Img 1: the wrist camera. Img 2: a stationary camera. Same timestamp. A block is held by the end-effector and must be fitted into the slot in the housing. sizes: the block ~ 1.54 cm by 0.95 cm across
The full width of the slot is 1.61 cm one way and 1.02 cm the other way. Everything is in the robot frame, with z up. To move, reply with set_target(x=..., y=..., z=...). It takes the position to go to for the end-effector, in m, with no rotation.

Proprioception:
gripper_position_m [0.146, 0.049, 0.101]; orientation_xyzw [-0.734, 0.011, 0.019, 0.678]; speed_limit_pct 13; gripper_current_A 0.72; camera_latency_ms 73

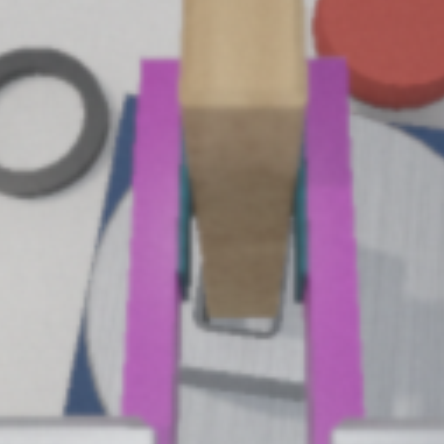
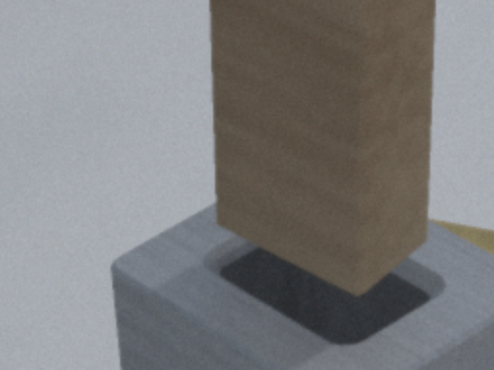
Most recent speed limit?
13%
